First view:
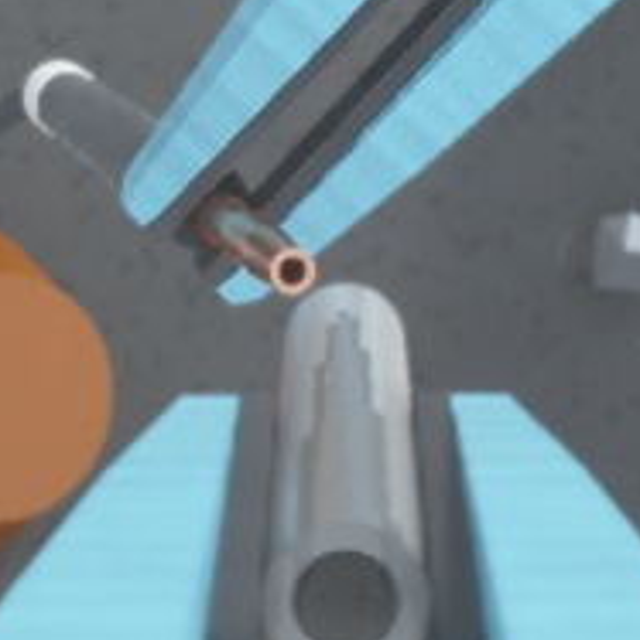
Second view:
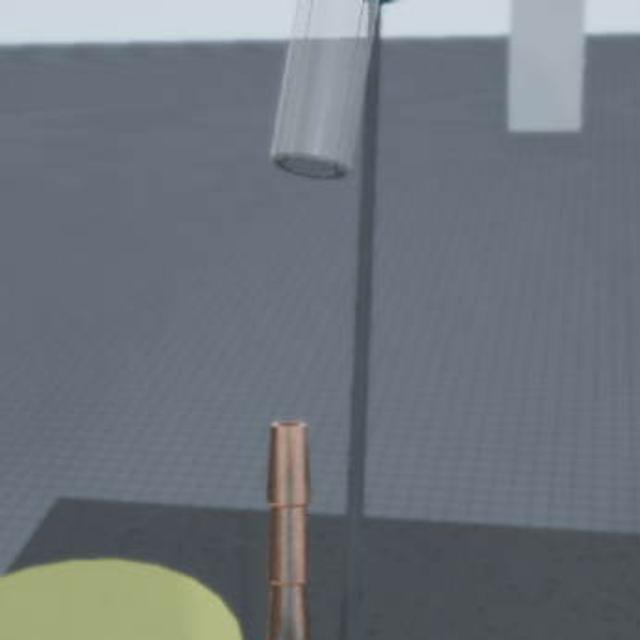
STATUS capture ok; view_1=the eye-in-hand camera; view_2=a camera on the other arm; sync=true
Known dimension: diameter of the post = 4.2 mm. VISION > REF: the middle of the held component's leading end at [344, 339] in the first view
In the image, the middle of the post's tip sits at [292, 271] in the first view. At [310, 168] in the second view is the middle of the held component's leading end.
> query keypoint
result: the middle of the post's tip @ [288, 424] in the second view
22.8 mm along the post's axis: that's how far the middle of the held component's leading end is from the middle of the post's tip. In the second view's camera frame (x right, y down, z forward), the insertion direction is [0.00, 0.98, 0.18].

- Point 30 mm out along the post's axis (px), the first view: [418, 365]
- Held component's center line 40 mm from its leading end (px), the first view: [345, 583]
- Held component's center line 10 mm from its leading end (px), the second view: [328, 58]
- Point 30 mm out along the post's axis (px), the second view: [288, 82]
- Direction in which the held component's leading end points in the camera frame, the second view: [-0.16, 0.99, -0.04]
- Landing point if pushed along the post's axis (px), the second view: [309, 421]
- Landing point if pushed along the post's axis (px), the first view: [258, 271]

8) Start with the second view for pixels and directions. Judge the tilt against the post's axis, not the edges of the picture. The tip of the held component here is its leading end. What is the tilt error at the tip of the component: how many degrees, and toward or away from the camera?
12.6° toward the camera

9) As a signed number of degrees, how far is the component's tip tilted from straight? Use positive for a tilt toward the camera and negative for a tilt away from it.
+12.6°

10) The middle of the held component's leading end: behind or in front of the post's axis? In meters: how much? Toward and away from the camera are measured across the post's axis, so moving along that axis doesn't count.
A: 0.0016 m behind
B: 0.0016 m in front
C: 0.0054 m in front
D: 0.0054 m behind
A

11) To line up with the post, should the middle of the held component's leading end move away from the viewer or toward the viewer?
Toward

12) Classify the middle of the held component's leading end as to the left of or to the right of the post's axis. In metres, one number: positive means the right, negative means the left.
0.0019

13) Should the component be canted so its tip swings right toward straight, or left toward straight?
Right

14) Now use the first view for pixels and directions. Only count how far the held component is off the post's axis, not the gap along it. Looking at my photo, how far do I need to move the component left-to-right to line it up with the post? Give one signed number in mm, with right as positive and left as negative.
+2.5 mm

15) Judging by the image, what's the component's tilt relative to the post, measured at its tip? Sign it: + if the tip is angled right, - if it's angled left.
15.4°

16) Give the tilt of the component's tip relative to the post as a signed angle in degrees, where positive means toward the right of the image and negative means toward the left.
+15.4°
